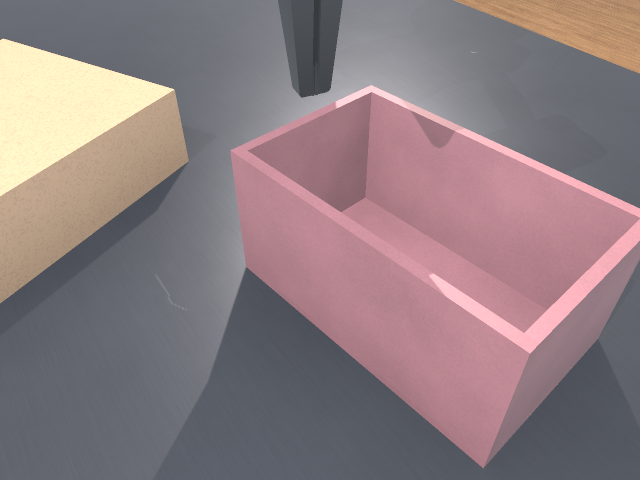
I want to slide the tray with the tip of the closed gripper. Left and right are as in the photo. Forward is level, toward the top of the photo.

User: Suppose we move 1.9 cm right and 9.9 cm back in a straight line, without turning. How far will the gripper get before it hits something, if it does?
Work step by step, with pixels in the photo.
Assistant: Path of the gripper's tip: (311, 91) to (370, 247)
Height above the table: 4.1 cm to 4.1 cm
After 2.7 cm, a finger hits the tray at (348, 95).
Answer: About 2.7 cm
